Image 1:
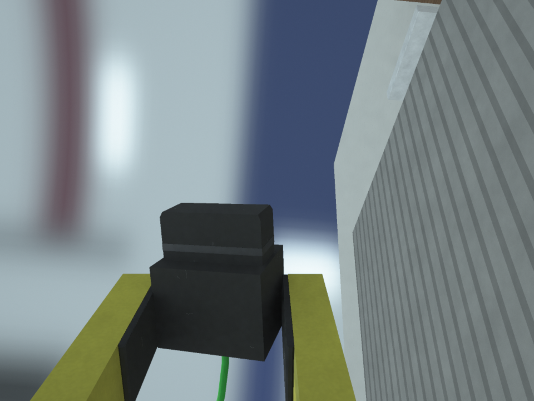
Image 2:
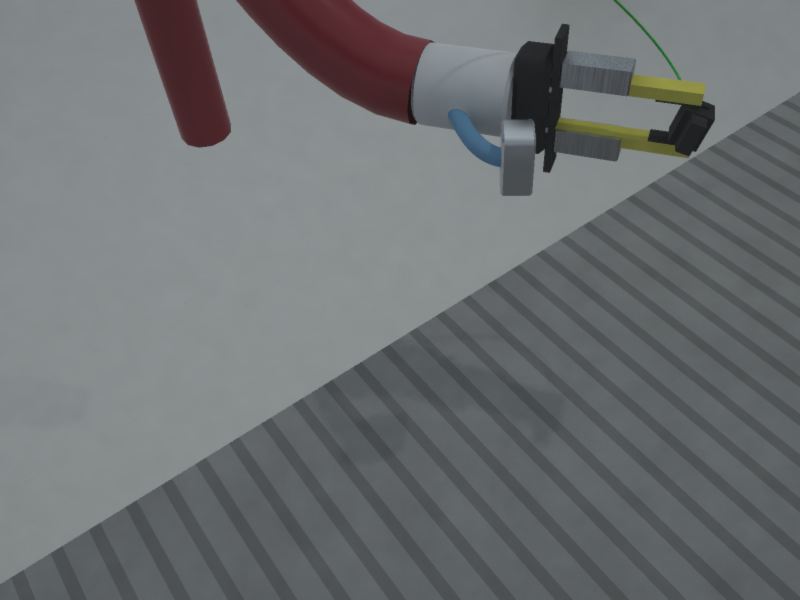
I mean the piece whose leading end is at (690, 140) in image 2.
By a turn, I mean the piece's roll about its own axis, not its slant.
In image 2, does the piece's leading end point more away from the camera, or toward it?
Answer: toward
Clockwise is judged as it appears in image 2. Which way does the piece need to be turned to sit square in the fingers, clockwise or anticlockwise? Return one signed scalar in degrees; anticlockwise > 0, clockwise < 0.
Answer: 16
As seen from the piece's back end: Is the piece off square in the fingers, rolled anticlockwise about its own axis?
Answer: yes
